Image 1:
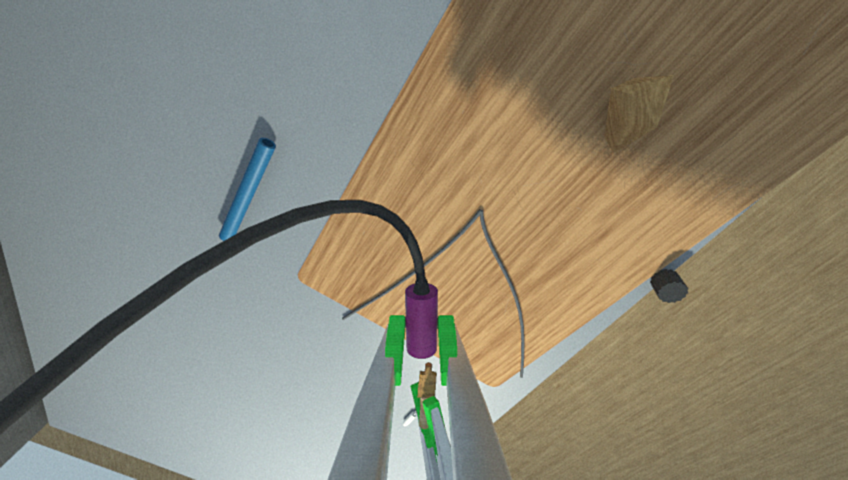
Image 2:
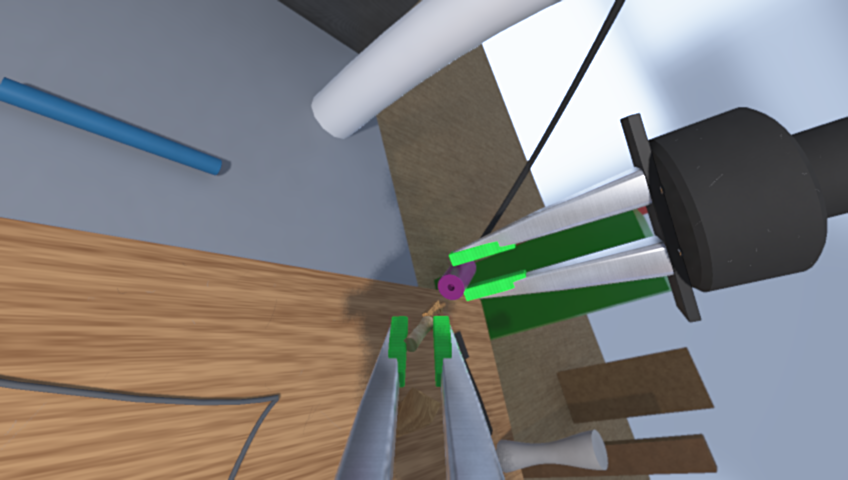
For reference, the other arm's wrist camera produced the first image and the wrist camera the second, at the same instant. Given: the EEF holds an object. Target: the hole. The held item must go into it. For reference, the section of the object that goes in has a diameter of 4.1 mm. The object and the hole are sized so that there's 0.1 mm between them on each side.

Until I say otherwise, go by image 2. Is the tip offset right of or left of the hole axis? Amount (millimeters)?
Left, 1.2 mm
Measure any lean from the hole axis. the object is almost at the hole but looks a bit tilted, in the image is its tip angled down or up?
its tip is angled down.
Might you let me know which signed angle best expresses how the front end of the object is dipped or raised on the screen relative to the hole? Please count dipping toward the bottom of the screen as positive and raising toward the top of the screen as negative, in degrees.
+2.5°
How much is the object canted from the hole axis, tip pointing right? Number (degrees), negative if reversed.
1.9
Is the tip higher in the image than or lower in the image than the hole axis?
Lower
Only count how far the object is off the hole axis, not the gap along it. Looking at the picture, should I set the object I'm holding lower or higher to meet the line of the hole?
higher
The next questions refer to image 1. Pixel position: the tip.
[428, 364]
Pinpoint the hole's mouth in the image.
[421, 348]
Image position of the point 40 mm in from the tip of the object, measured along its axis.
[424, 415]
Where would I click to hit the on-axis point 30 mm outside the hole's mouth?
[421, 390]
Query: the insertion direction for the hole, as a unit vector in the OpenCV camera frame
[0.00, -0.91, -0.41]
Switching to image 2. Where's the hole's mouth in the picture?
[450, 287]
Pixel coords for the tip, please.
[442, 304]
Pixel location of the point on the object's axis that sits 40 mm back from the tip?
[416, 337]
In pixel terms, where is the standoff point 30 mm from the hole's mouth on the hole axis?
[436, 310]
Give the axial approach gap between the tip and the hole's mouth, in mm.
13.7 mm
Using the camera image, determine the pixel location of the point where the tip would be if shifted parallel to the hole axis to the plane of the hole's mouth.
[448, 294]
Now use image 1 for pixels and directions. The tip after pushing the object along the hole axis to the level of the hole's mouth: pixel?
[428, 345]
